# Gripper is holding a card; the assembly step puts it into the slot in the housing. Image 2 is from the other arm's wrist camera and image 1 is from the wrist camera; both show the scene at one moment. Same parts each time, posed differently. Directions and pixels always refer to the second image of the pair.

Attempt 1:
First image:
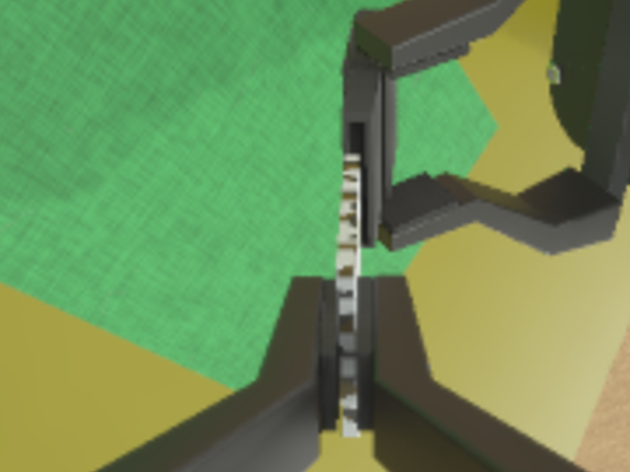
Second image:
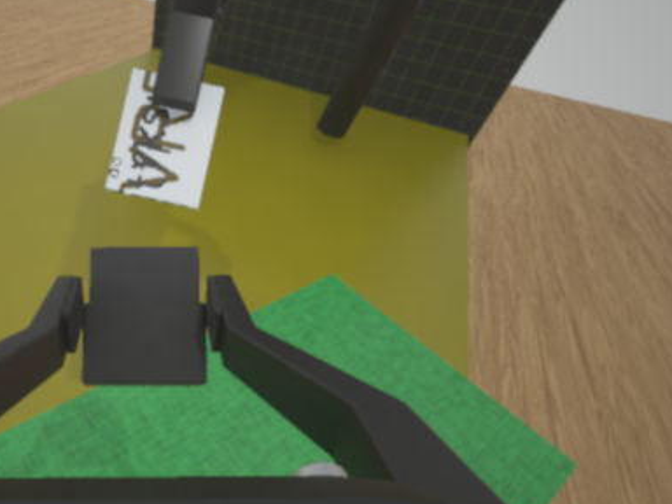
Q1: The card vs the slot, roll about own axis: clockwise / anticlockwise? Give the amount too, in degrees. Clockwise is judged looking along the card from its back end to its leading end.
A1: 0 deg
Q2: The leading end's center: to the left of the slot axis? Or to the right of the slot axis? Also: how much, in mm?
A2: right, 1.7 mm
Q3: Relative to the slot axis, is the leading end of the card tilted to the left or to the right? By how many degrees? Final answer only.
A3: left, 13 deg

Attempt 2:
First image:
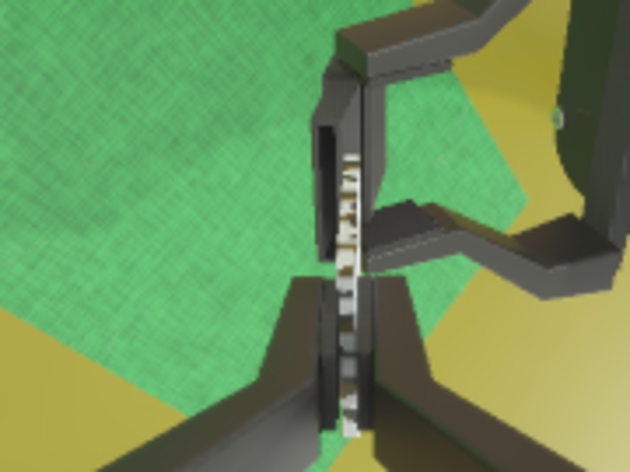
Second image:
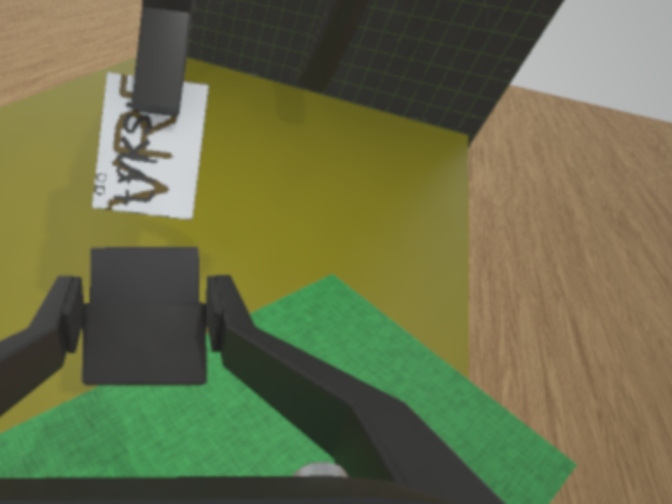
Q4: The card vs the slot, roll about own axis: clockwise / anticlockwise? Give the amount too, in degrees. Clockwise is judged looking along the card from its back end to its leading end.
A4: anticlockwise, 1 deg
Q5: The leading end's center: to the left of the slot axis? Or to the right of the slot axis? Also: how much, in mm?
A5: left, 0.7 mm
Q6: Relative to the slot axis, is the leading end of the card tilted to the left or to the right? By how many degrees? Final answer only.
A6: left, 7 deg
